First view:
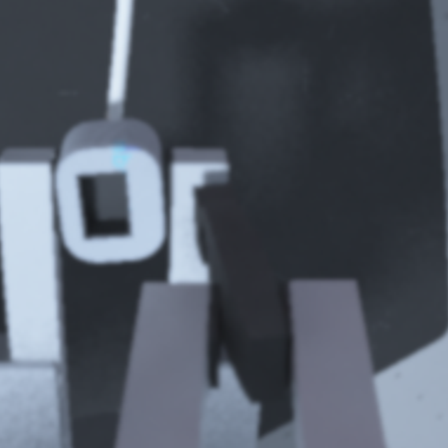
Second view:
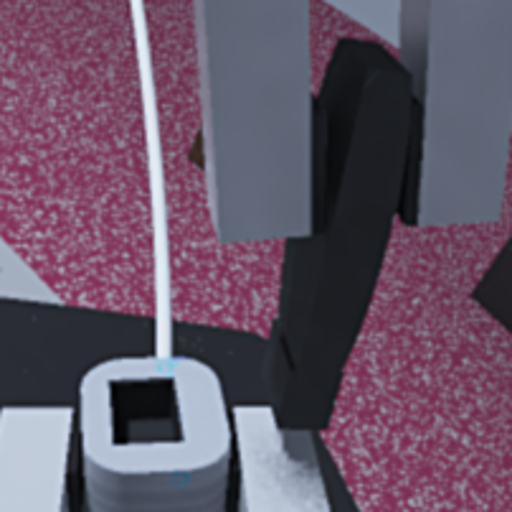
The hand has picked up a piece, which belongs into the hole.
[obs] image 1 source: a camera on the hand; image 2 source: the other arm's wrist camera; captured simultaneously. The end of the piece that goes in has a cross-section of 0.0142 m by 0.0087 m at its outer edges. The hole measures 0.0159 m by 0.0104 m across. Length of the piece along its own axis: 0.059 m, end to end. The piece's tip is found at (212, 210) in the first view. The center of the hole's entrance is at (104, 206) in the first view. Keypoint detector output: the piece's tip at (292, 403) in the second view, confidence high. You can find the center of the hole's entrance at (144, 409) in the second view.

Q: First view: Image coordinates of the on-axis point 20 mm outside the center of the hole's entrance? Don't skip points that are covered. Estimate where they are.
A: (100, 251)

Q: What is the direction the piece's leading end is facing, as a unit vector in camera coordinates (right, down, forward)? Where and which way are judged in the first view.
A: [-0.19, -0.57, 0.80]

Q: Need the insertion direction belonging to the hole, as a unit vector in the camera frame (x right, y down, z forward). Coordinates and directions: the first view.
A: [-0.09, -0.58, 0.81]

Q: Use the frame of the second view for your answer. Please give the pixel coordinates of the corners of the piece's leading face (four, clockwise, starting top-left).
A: (261, 377), (308, 379), (325, 431), (276, 429)

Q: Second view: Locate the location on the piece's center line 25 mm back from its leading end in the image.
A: (325, 271)

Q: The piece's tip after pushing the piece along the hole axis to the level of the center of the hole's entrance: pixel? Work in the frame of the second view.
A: (291, 410)

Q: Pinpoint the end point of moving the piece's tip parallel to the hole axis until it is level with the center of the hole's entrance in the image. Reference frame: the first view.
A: (211, 207)

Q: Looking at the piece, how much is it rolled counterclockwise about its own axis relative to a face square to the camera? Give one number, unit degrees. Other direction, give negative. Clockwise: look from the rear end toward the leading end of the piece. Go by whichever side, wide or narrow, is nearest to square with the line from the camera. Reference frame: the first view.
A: -15

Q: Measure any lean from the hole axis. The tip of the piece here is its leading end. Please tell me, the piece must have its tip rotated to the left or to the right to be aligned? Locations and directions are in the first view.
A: To the right.

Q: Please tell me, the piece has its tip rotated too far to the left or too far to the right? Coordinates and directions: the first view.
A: Too far to the left.

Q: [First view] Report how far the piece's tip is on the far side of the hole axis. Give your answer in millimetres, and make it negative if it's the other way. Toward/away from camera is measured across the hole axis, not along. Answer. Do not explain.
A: 1

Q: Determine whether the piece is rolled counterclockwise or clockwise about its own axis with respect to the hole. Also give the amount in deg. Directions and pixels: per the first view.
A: 0°

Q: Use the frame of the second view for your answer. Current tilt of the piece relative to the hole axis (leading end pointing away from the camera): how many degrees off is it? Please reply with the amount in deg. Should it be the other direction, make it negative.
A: -1
